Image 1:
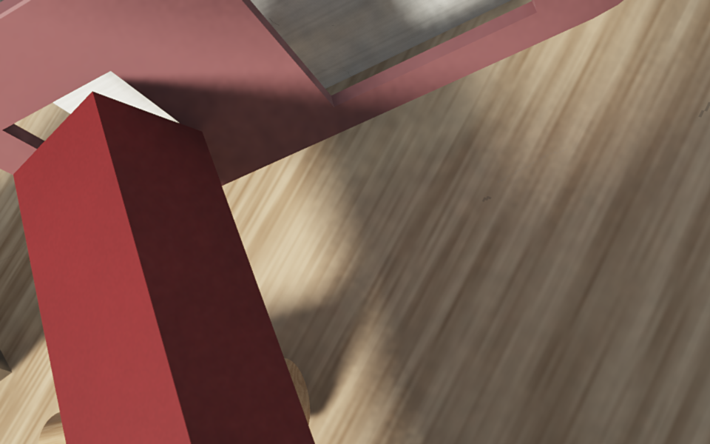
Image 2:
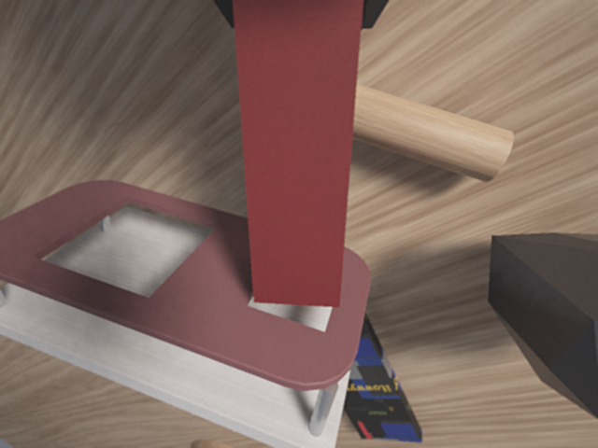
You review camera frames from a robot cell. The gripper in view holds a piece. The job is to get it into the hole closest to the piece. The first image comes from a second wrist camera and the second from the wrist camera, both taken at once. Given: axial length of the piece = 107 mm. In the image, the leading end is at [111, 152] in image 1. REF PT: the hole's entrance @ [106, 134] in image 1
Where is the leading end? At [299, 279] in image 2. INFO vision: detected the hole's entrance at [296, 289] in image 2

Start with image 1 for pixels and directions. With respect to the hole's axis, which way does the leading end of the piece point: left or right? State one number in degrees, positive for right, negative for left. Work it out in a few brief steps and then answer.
Leading end at [111, 152]
50 mm back along its center line: [171, 365]
If it were straight, that would be at [121, 378]
The difference has a component of 50.7 px right
At about 5.81 px/mm, that's 50.7 / 5.81 = 8.7 mm
Its back end leans asin(8.7 / 50) = 10° that way, so its leading end points left
So: -10
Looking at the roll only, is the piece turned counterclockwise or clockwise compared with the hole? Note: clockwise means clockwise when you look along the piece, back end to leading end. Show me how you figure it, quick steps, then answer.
Across its leading end, its midline runs from [50, 134] to [163, 167]
Matched to the hole, that would run from [60, 126] to [154, 173]
So it's rolled about 12° counterclockwise
So: counterclockwise
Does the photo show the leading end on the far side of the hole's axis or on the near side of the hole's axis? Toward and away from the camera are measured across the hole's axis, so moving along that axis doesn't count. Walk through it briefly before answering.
Image 1: leading end at [111, 152], hole at [106, 134]
Image 2: leading end at [299, 279], hole at [296, 289]
Let g be the gap along the axis, d the offset away from image 1's camera, and s the offset to the right in image 1
s ≈ 0.8 mm
In image 1 it looks 3.7 mm out along the axis: 0.8 g + 0.61 d = 3.7
In image 2 it looks 0.5 mm across the axis (right is positive): 0.79 d - 0.61 s = 0.5
Solving: g = 3.7 mm, d = 1.3 mm
So: far side
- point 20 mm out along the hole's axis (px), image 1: [109, 214]
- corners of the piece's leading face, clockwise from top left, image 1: [92, 90], [202, 131], [127, 200], [13, 174]
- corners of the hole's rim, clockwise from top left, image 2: [274, 255], [341, 276], [324, 331], [244, 304]
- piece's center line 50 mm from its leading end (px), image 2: [300, 141]
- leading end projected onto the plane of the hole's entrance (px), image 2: [298, 286]
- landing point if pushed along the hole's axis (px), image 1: [111, 138]
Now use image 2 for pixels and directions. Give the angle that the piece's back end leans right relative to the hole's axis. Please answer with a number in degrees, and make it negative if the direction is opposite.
-8
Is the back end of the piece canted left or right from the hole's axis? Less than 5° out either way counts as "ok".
left
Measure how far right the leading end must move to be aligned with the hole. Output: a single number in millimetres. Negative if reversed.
-0.5
